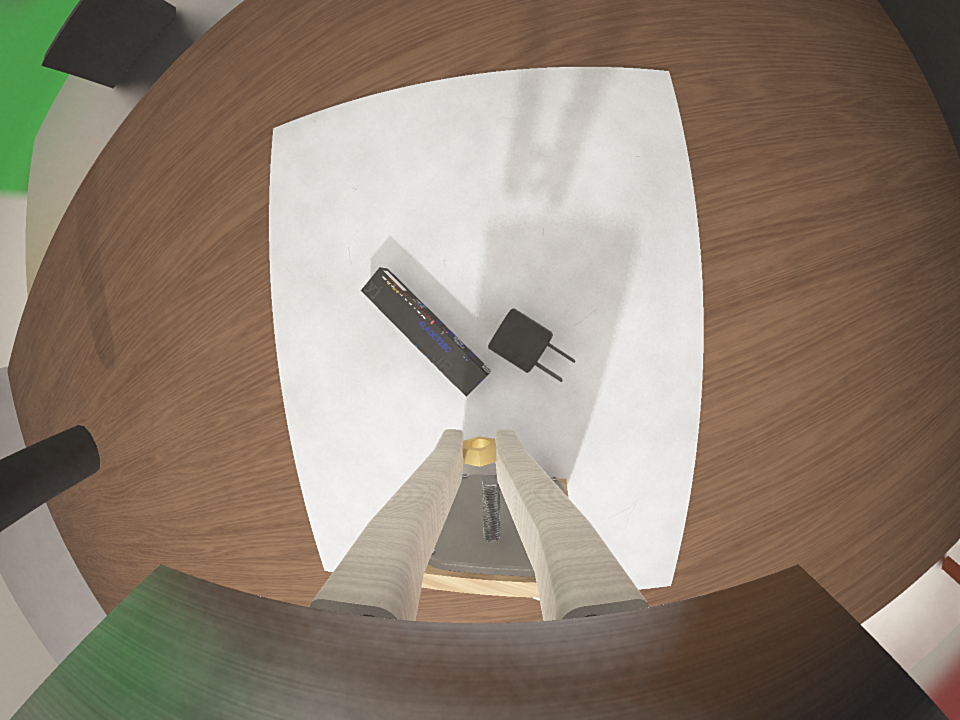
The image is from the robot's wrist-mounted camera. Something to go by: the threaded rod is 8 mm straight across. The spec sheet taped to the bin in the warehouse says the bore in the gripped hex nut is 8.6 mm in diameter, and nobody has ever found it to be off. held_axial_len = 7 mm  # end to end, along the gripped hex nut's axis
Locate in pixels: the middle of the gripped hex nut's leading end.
(480, 458)
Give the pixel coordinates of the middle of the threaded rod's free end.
(490, 481)
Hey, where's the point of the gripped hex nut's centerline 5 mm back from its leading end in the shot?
(479, 447)
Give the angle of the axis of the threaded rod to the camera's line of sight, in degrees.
63
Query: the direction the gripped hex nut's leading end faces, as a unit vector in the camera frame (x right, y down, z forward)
[0.07, 0.98, 0.20]
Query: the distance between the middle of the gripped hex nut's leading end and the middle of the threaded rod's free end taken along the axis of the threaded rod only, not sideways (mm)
13
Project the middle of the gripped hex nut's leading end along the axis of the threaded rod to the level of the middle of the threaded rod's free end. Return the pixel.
(480, 487)
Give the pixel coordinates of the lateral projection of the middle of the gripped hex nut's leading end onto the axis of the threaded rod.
(490, 452)
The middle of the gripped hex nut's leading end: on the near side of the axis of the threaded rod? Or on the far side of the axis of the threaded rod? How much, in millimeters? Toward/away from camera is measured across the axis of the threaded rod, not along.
6 mm to the near side
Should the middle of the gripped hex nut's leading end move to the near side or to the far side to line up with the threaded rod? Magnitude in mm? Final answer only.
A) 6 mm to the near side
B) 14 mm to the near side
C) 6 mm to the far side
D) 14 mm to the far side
C
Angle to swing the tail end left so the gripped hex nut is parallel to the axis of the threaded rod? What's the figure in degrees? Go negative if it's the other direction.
-2
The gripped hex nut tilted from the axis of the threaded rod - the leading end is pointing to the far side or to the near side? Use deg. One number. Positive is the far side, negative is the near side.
+2
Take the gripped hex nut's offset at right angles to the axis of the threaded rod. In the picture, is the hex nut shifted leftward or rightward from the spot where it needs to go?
It's shifted leftward.
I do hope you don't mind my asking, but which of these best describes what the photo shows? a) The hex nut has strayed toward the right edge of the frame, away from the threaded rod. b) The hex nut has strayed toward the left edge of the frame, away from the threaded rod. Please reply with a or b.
b
